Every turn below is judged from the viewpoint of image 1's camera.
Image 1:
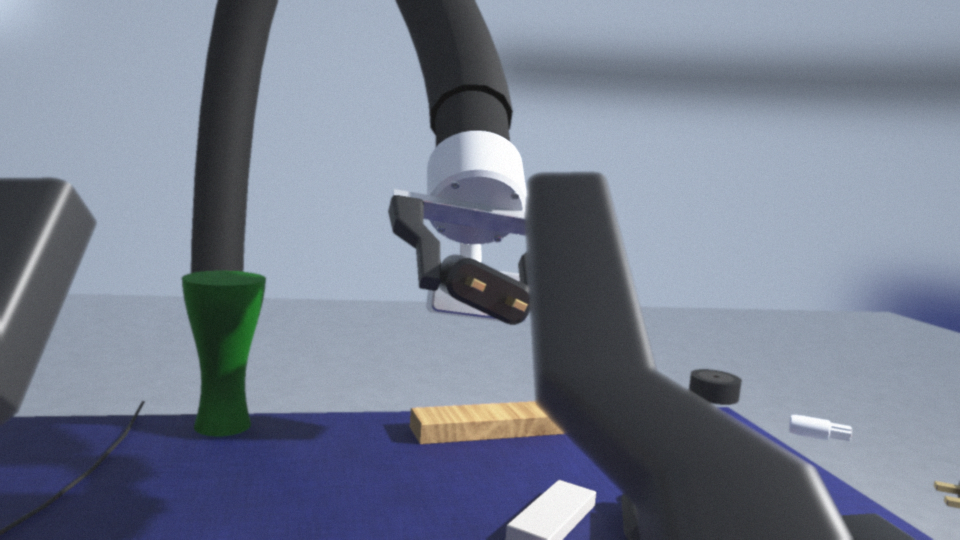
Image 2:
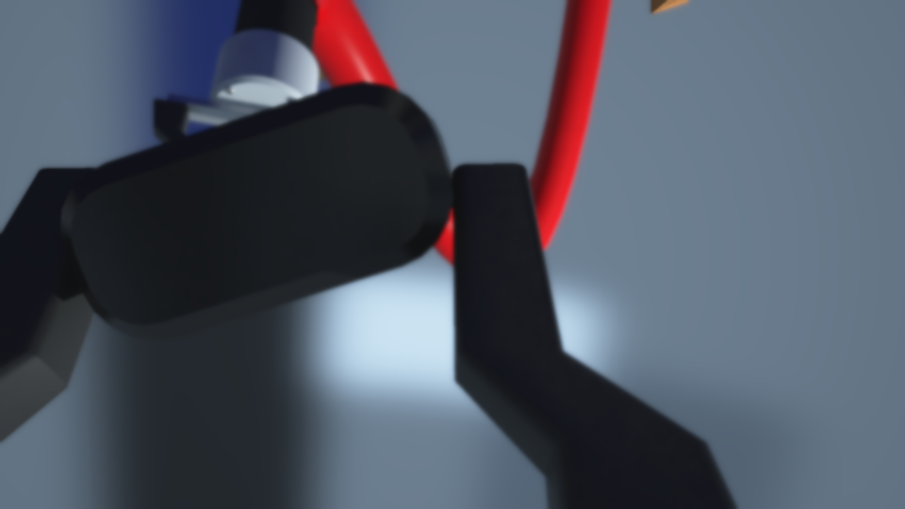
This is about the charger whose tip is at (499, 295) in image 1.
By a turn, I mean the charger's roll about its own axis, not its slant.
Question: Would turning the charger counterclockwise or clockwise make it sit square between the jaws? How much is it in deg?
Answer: Counterclockwise, 17°

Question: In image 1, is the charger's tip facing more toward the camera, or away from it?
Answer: Toward

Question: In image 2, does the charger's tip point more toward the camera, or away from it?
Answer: Away

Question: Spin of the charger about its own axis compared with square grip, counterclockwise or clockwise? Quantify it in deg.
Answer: Clockwise, 17°
